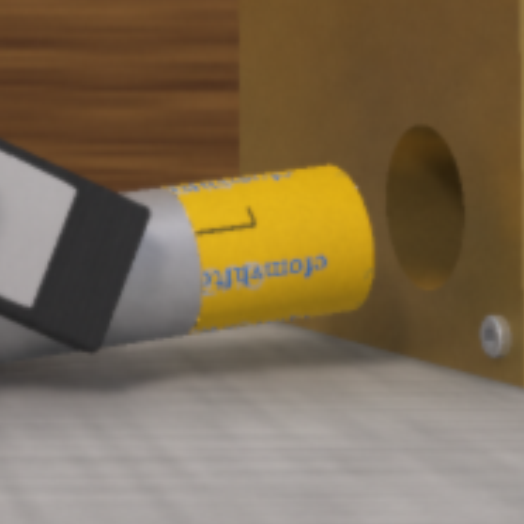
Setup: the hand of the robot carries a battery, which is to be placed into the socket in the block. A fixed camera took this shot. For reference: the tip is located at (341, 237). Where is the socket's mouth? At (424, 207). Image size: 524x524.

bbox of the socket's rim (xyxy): [386, 125, 464, 290]
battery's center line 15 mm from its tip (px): (234, 252)
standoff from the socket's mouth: 11.8 mm
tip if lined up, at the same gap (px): (340, 209)
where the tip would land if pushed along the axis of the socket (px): (425, 235)
